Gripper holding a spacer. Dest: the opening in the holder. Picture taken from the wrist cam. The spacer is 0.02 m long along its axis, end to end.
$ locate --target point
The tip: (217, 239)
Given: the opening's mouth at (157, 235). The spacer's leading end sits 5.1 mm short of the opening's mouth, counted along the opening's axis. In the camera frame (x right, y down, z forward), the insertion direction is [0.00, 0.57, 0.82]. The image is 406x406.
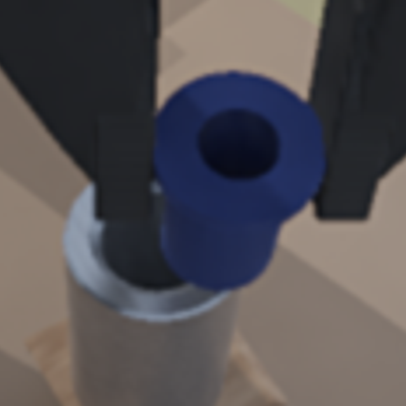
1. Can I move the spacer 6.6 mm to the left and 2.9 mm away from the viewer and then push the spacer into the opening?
Not yet. Swing the spacer's tail end 5° away from the viewer, pivoting on its tip. Then make that move, and push it straight in.
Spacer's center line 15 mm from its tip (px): (233, 169)
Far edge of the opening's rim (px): (163, 187)
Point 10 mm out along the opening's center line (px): (161, 185)
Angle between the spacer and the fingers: 10°
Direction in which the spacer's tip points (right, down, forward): [-0.02, 0.50, 0.87]
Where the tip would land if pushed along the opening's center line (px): (214, 263)
